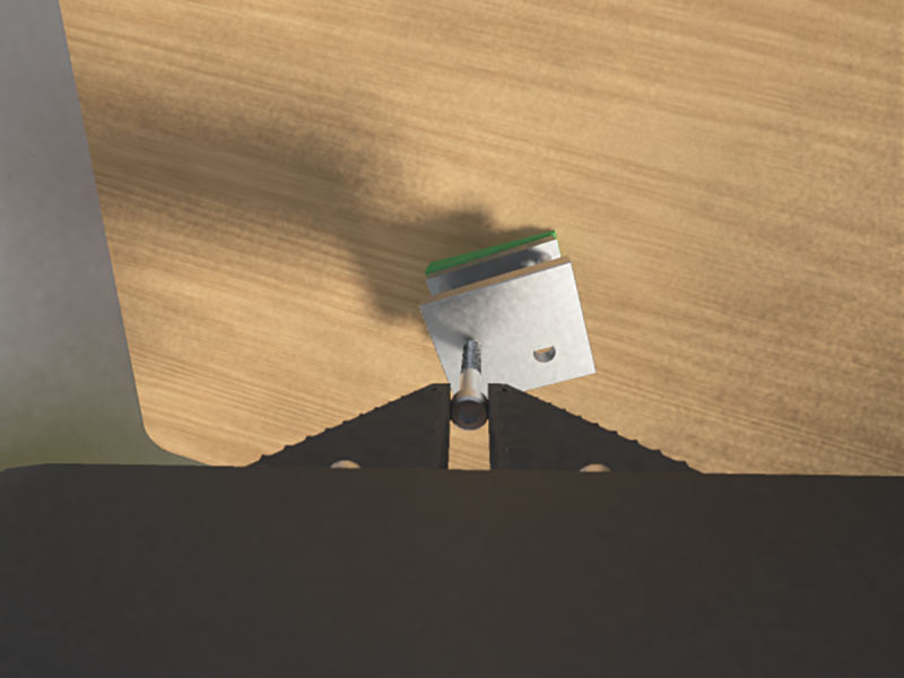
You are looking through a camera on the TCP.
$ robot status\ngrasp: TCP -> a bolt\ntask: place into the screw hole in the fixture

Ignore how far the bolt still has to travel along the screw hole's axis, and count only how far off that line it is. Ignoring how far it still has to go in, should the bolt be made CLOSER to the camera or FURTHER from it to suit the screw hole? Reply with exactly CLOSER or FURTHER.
FURTHER

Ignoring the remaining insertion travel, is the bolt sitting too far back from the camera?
No.

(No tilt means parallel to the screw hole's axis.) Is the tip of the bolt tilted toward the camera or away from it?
away

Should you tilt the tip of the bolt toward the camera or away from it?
toward

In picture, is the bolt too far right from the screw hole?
No

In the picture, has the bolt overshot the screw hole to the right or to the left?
It has overshot to the left.
